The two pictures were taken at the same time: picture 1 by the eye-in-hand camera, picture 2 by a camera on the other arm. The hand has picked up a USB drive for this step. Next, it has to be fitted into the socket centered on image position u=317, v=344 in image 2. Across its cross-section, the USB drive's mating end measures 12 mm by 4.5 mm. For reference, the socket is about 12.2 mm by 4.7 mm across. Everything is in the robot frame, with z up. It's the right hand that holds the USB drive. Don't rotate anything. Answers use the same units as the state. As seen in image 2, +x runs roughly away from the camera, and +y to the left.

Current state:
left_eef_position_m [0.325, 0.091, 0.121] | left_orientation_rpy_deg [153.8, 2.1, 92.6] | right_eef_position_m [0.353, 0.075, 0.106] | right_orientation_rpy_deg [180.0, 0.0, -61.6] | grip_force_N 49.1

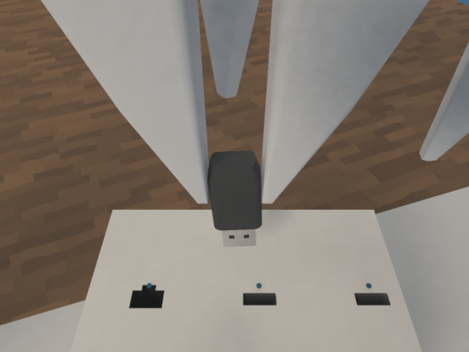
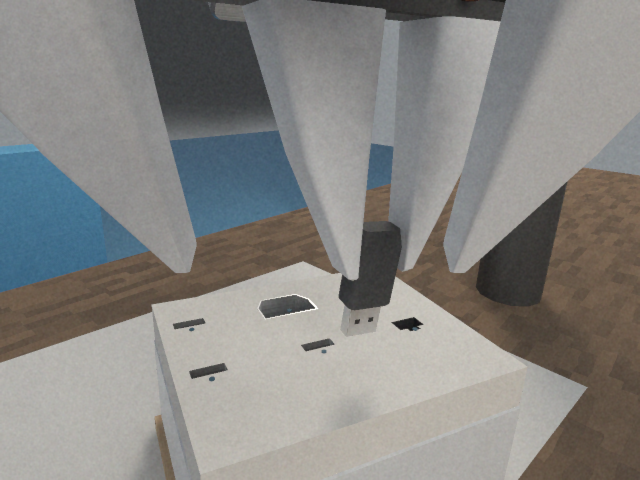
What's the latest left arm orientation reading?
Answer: [153.8, 2.1, 92.6]

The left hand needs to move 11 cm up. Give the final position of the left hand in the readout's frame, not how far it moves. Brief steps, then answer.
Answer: Now at [0.325, 0.091, 0.121]
Move by [0.000, 0.000, 0.110]
x: 0.325 + 0.000 = 0.325
y: 0.091 + 0.000 = 0.091
z: 0.121 + 0.110 = 0.231
Final answer: [0.325, 0.091, 0.231]
